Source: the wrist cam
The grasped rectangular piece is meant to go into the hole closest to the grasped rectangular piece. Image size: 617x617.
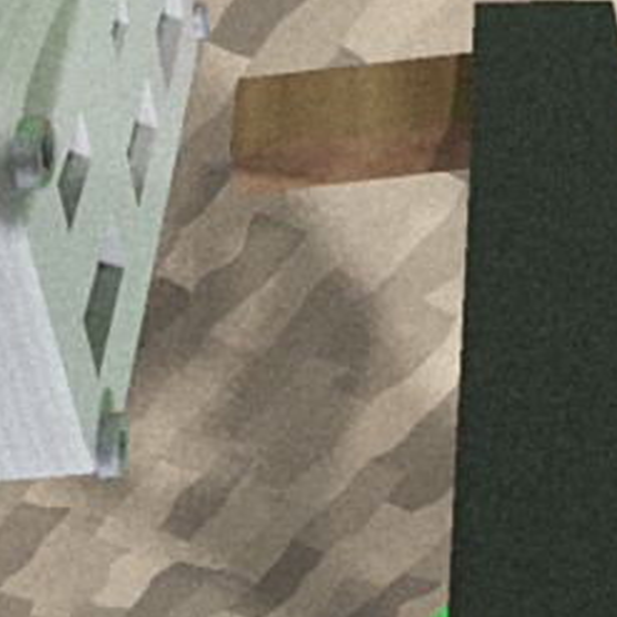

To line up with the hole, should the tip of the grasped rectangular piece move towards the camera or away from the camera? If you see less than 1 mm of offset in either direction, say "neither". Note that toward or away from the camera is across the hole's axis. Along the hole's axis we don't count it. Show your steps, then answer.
Tip at [238, 135], hole at [75, 170]
Gap along the axis ≈ 17.9 mm
Pushed straight in, it lands at [68, 146]
Its miss has a component of 6.5 px towards the camera
Scale that way ≈ 2.66 px/mm
Offset = 6.5 / 2.66 = 2.4 mm
Answer: Away

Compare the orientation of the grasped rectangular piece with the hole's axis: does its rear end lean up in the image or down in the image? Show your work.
Tip at [238, 135]
20 mm back along its center line: [425, 114]
If it were straight, that would be at [425, 123]
The difference has a component of 9.6 px up in the image
At about 9.43 px/mm, that's 9.6 / 9.43 = 1.0 mm
Its rear end leans asin(1.0 / 20) = 3° that way, so its tip points down in the image
Answer: Up

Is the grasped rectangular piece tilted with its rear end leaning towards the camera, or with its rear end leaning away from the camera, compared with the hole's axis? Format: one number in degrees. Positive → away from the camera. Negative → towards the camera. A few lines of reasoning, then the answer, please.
If it were straight, the grasped rectangular piece would be seen about 82° from end-on
It's seen about 81° from end-on
Its rear end leans 82 - 81 = 1° towards the camera, so its tip points away from the camera
Answer: -1

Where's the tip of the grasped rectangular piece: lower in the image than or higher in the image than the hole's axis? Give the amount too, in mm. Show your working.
Tip at [238, 135], hole at [75, 170]
Gap along the axis ≈ 17.9 mm
Pushed straight in, it lands at [68, 146]
Its miss has a component of 24.9 px up in the image
Scale that way ≈ 9.51 px/mm
Offset = 24.9 / 9.51 = 2.6 mm
Answer: 2.6 mm higher

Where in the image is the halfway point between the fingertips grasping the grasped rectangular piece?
[542, 58]

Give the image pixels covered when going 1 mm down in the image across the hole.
9.5

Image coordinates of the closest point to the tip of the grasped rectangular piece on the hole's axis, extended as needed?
[242, 160]

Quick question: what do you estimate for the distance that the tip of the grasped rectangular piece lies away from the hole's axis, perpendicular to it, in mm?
3.6
